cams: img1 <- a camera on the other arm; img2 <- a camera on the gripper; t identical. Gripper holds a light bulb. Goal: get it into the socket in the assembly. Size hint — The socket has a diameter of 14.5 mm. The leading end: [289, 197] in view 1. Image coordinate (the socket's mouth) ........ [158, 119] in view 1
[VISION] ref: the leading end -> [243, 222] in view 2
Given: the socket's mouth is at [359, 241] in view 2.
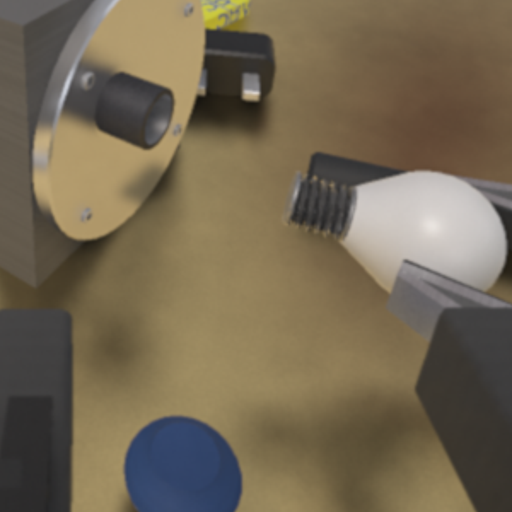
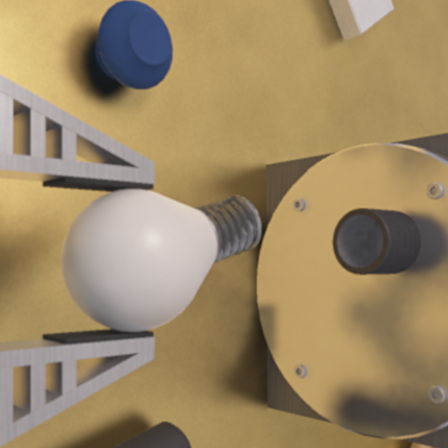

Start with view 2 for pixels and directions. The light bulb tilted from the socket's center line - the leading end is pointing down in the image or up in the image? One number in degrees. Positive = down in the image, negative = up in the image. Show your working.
Leading end at [243, 222]
30 mm back along its center line: [140, 257]
If it were straight, that would be at [143, 217]
The difference has a component of 40.5 px down in the image
At about 4.61 px/mm, that's 40.5 / 4.61 = 8.8 mm
Its tail end leans asin(8.8 / 30) = 17° that way, so its leading end points up in the image
So: -17
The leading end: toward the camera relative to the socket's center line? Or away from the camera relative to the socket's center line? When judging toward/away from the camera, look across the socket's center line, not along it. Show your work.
View 2: leading end at [243, 222], socket at [359, 241]
View 1: leading end at [289, 197], socket at [158, 119]
Let g be the gap along the axis, d the offset away from view 2's camera, and s the offset downward in view 2
s ≈ -3.7 mm
In view 2 it looks 26.8 mm out along the axis: 0.58 g + 0.82 d + 0.01 s = 26.8
In view 1 it looks 36.4 mm out along the axis: 0.92 g + 0.22 d + 0.33 s = 36.4
Solving: g = 39.8 mm, d = 4.6 mm
So: Away
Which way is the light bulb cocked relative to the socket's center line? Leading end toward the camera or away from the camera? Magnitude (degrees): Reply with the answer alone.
Toward, 5 degrees
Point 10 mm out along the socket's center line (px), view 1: [190, 132]
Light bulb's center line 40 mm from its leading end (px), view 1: [464, 249]
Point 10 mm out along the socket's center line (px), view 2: [336, 240]
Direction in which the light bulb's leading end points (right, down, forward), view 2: [0.83, -0.29, 0.48]
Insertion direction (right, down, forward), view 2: [0.81, 0.00, 0.59]
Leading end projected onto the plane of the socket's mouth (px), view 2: [345, 227]
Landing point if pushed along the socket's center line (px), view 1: [150, 140]
